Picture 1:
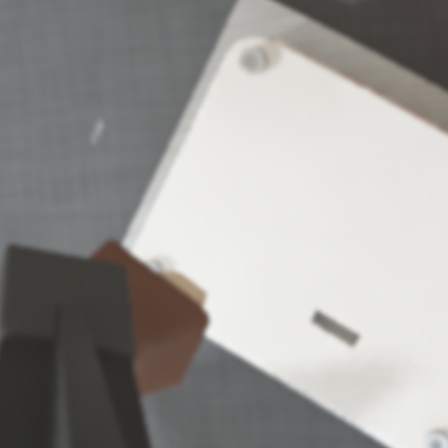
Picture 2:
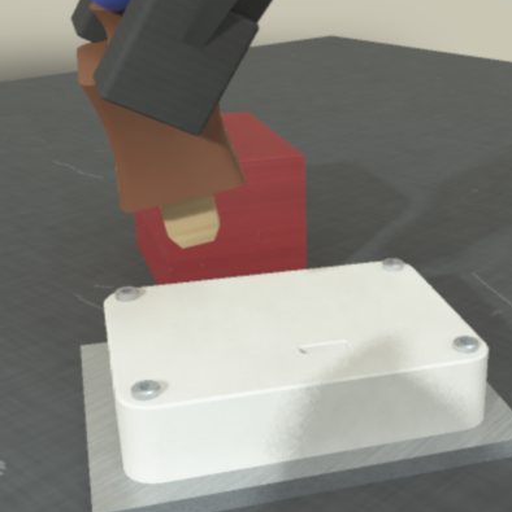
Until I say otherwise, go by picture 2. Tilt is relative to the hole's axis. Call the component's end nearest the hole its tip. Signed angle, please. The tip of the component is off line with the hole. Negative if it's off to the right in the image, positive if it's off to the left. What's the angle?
-8°
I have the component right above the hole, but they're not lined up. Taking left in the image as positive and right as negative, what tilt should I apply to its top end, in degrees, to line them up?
-8°
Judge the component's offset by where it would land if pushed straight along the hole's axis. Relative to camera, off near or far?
Near
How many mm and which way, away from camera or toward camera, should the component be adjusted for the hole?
3.8 mm away from the camera.
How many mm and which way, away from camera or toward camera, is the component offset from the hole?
3.8 mm toward the camera.
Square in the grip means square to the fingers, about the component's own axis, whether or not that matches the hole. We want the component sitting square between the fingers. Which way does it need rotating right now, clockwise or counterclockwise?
It needs rotating counterclockwise, by 6°.
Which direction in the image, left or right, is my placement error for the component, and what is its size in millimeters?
Left, 25.0 mm
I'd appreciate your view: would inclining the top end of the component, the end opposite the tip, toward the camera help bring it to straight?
No
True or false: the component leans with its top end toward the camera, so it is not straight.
True
